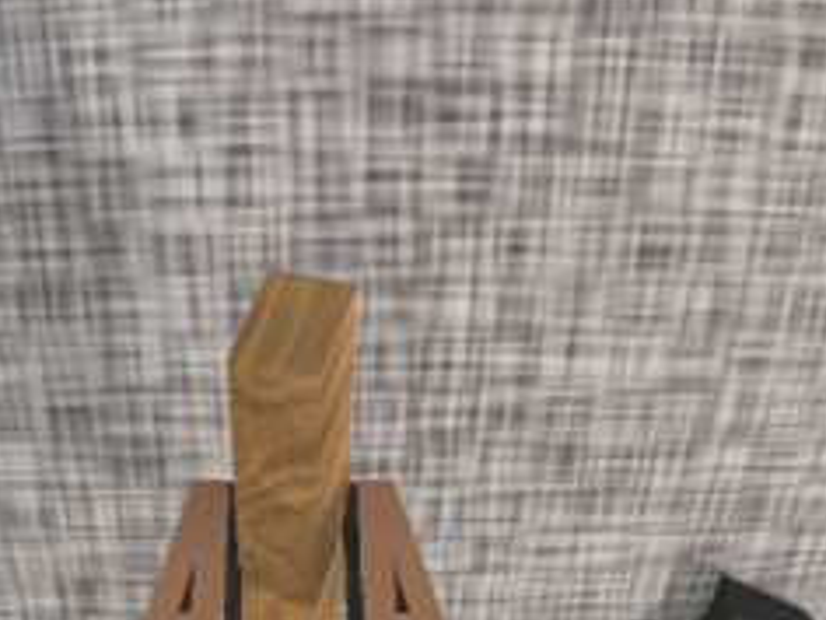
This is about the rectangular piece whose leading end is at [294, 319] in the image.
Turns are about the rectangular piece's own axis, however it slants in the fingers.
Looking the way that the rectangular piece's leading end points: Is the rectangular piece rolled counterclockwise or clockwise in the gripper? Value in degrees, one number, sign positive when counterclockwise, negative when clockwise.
17

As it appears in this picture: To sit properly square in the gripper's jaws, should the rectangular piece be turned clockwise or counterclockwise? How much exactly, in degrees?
counterclockwise, 17°

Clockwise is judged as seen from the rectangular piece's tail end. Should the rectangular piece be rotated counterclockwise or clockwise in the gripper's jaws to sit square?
clockwise
